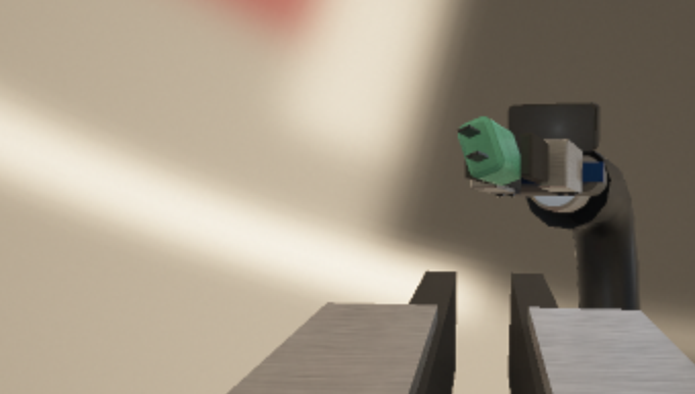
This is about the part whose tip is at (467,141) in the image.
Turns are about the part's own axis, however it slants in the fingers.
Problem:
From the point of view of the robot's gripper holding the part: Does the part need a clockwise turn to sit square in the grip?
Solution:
no

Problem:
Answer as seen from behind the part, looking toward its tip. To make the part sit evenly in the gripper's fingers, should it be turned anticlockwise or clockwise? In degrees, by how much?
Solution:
20 degrees anticlockwise

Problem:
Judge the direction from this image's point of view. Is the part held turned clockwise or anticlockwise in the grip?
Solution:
anticlockwise
